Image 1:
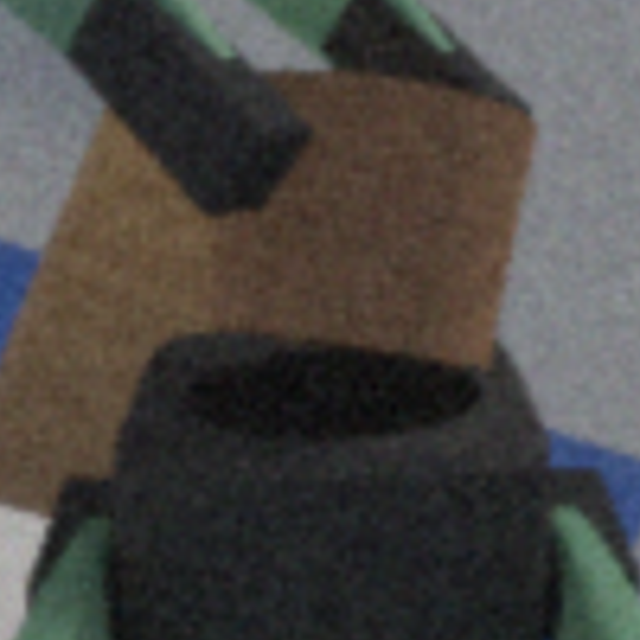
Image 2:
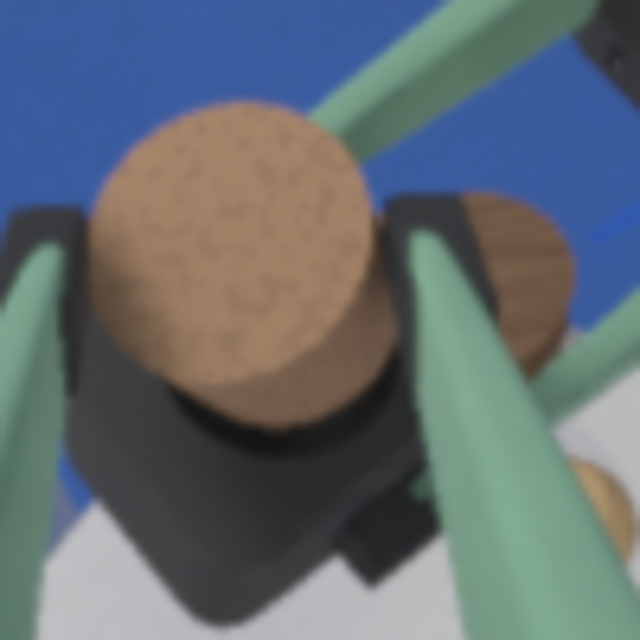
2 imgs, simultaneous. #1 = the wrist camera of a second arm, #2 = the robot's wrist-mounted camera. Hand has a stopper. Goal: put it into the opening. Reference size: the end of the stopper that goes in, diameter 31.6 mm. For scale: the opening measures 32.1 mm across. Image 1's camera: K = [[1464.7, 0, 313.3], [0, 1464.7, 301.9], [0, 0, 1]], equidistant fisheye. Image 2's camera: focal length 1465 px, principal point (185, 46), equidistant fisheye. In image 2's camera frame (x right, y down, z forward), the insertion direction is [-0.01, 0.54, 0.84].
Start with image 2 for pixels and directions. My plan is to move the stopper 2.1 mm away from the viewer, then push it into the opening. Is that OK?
No. That move goes the wrong way. Tilt the stopper's back end 18° to the right and 7° away from the viewer, pivoting on its leading end. Move the stopper 2.1 mm toward the viewer. Then slide it straight in.
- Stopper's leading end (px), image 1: (347, 347)
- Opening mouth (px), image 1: (333, 389)
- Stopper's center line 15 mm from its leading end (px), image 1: (367, 206)
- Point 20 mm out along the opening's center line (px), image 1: (329, 205)
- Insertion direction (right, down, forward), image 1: [0.02, 0.97, 0.25]
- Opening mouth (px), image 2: (280, 340)
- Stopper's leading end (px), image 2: (284, 310)
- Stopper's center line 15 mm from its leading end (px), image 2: (251, 270)
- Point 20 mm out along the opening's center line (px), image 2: (292, 279)
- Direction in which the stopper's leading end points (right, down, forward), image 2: [0.32, 0.47, 0.82]
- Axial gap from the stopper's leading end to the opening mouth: 5.1 mm
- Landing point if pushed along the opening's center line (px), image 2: (281, 325)
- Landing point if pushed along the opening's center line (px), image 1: (347, 393)
